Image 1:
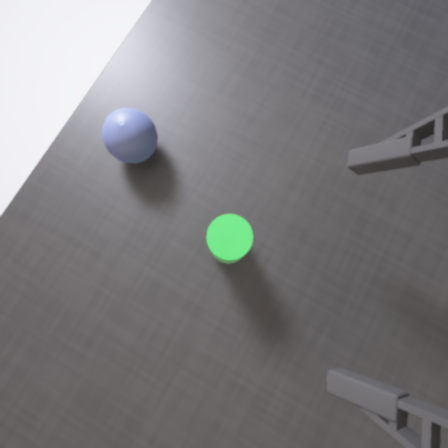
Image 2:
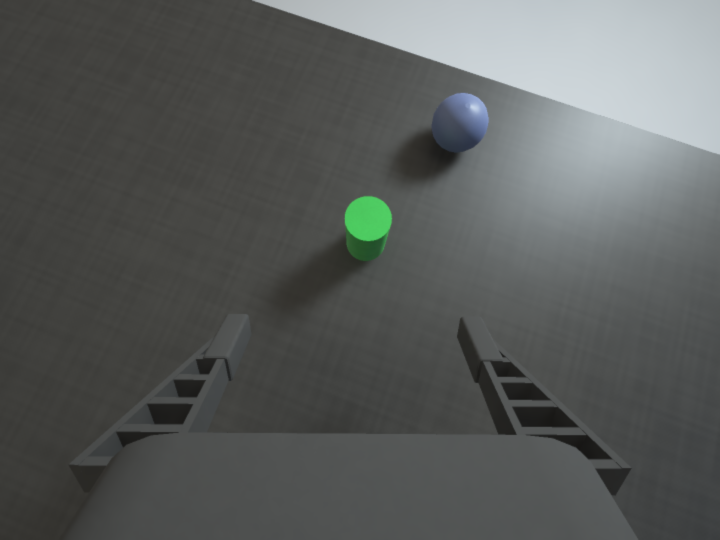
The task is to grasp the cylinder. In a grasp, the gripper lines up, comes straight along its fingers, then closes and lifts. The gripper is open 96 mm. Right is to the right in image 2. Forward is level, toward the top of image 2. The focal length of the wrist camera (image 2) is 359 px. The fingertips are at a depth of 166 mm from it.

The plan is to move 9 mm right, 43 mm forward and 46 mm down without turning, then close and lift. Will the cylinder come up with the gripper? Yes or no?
No

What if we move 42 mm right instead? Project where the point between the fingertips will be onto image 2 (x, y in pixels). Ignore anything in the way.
(444, 326)

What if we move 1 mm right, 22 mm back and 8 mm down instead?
(355, 375)

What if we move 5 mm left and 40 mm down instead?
(346, 330)

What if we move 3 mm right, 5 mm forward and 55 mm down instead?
(359, 323)
